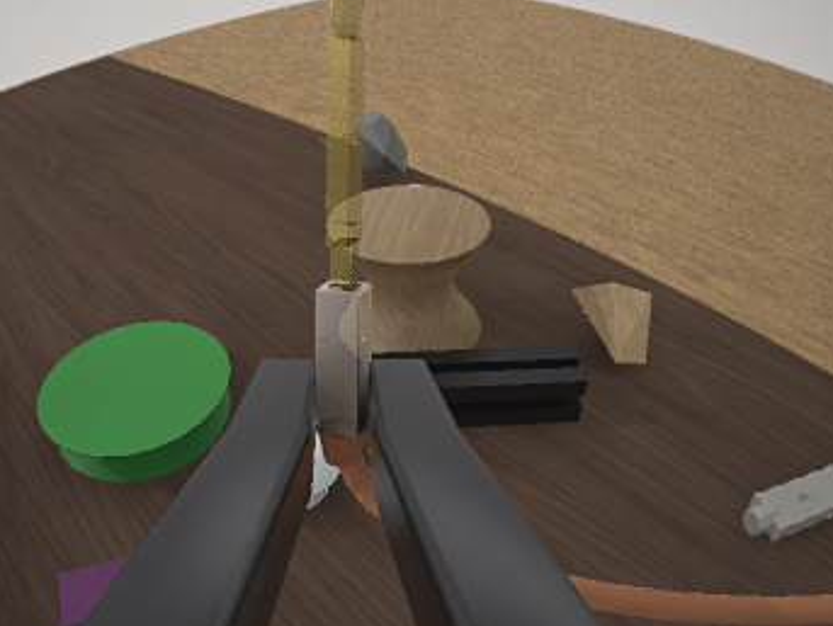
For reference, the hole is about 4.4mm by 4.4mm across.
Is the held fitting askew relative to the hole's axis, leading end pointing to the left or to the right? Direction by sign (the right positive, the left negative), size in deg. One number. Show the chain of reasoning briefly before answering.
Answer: Leading end at (343, 285)
30 mm back along its center line: (346, 88)
If it were straight, that would be at (345, 88)
The difference has a component of 1.1 px to the right
At about 6.81 px/mm, that's 1.1 / 6.81 = 0.2 mm
Its tail end leans asin(0.2 / 30) = 0° that way
Answer: 0

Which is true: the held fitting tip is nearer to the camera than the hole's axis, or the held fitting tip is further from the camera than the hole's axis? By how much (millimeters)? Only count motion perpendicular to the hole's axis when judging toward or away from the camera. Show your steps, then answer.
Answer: Leading end at (343, 285), hole at (343, 286)
Gap along the axis ≈ 0.2 mm
Pushed straight in, it lands at (343, 286)
Its miss has a component of 0.2 px further from the camera
Scale that way ≈ 1.58 px/mm
Offset = 0.2 / 1.58 = 0.1 mm
Answer: Further, 0.1 mm

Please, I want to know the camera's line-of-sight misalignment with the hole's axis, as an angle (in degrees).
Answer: 76°

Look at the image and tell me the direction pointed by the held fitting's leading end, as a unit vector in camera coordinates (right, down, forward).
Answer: [-0.01, 0.94, 0.33]
